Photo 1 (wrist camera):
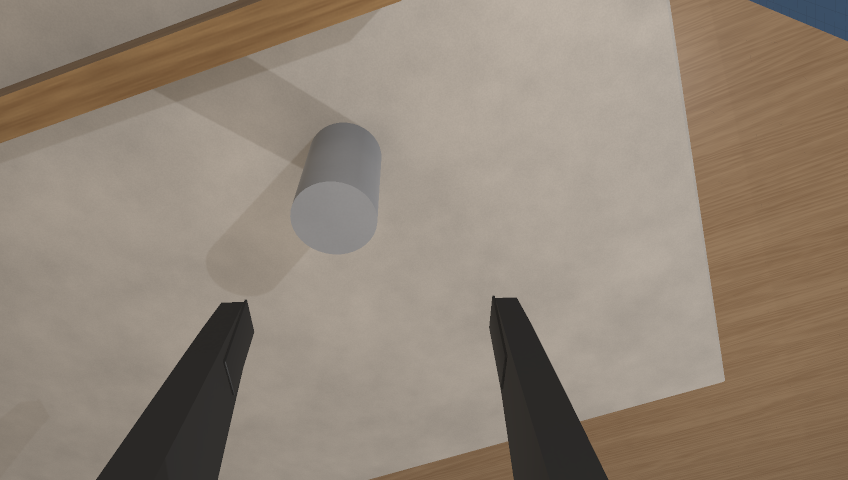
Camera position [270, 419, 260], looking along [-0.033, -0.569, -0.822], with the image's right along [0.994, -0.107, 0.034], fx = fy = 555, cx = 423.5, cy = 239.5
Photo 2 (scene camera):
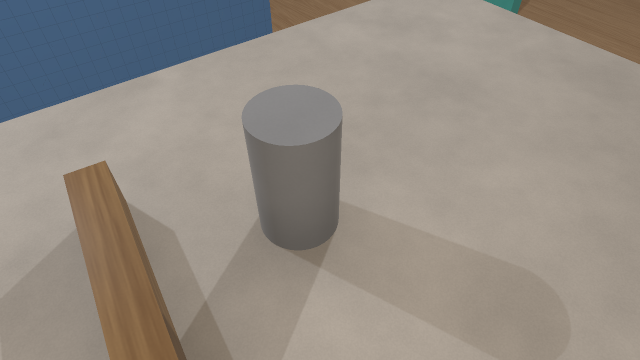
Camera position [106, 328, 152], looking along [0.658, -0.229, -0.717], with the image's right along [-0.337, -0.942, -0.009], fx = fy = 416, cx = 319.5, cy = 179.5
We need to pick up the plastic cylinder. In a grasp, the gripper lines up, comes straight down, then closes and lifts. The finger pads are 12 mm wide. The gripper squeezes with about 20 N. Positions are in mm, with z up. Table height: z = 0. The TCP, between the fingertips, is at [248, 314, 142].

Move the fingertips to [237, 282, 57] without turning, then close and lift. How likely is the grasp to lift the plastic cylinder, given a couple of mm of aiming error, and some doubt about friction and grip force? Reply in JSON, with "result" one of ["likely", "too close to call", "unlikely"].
{"result": "too close to call"}

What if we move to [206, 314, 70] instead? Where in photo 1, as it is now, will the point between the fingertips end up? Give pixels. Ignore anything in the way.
[272, 200]

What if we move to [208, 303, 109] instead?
[265, 283]

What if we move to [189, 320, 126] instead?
[179, 285]
